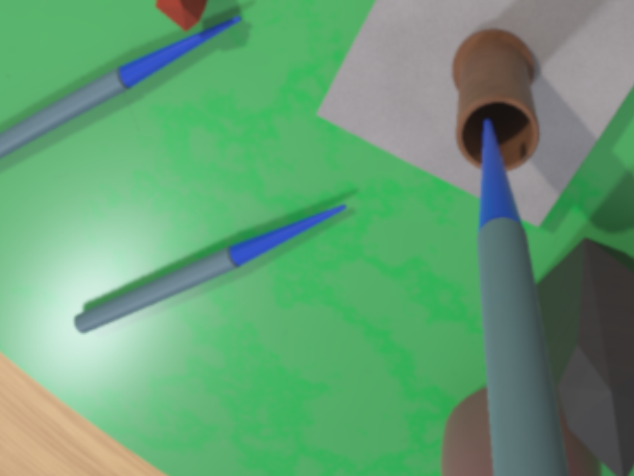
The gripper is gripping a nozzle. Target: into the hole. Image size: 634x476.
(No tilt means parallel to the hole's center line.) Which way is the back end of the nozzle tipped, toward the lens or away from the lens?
Away from the lens
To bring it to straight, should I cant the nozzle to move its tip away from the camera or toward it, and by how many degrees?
Tip away from the camera, 2°
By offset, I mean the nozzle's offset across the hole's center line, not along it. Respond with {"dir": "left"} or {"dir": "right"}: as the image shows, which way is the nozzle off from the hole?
{"dir": "left"}
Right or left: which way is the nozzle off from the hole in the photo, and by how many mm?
Left, 1.9 mm
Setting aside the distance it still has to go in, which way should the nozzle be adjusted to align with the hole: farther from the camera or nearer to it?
Farther
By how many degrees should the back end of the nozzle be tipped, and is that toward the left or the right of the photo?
2°, toward the left.
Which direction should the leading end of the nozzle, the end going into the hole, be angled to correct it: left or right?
right
